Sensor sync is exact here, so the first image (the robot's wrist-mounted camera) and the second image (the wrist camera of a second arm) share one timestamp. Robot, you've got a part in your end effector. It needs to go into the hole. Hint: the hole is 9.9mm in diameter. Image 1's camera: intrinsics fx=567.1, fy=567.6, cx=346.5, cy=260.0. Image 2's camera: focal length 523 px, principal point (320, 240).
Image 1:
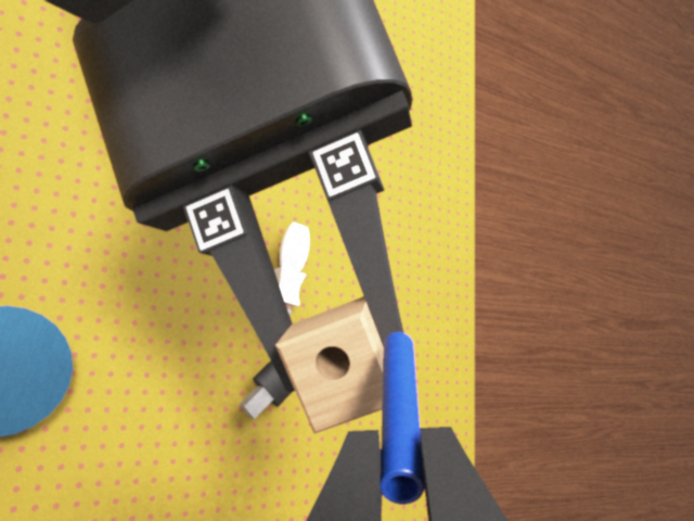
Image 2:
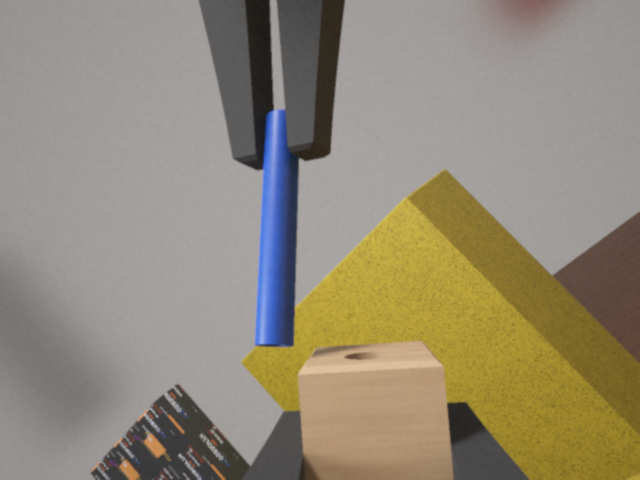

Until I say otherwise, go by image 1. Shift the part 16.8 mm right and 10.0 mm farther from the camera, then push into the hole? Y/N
No. That move goes the wrong way. Tilt the part's tail end 4° left and 13° closer to the camera, pivoting on its tip. Move the part 16.8 mm left and 10.0 mm farther from the camera. Then guide it straight in.
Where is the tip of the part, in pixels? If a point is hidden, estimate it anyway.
(398, 345)
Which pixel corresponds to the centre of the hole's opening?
(332, 363)
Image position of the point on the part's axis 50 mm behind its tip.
(401, 474)
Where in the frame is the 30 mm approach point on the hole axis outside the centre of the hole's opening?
(317, 403)
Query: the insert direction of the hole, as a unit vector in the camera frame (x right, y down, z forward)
[0.09, -0.13, 0.99]
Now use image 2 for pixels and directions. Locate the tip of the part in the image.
(274, 345)
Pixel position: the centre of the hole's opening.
(368, 355)
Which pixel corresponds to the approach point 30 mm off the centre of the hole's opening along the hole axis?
(356, 210)
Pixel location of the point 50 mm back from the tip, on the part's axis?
(282, 131)
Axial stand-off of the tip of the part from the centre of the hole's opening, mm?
3.1 mm
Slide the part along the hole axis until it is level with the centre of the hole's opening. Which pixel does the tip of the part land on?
(275, 360)
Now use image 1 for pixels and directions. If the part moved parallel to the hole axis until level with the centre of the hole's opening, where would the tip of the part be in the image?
(398, 342)
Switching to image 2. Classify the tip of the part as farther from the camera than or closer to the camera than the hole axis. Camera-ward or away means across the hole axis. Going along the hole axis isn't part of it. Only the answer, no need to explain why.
farther
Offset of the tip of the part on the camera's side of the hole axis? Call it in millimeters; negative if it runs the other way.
-3.0
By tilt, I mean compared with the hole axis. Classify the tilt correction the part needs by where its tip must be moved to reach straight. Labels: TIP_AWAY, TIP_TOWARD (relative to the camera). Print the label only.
TIP_AWAY
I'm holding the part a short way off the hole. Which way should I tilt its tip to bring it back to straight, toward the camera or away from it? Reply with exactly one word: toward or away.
away
